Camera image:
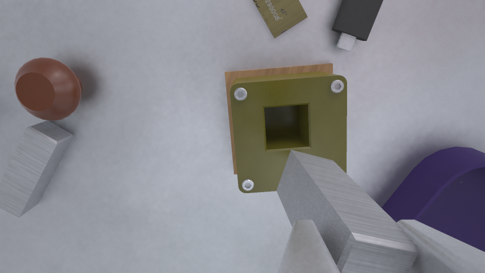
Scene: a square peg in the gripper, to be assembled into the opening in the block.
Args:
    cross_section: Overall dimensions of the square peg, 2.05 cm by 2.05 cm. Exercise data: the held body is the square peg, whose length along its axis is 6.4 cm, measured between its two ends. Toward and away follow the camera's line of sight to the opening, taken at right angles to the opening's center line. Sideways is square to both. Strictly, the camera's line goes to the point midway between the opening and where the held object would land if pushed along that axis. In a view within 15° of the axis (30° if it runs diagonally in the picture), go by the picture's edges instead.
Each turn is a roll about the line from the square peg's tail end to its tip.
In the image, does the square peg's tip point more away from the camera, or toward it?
Away

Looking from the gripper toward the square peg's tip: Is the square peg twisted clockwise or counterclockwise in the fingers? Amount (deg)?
Clockwise, 17 degrees

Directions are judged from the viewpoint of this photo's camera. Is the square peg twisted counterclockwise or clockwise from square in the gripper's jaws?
Clockwise
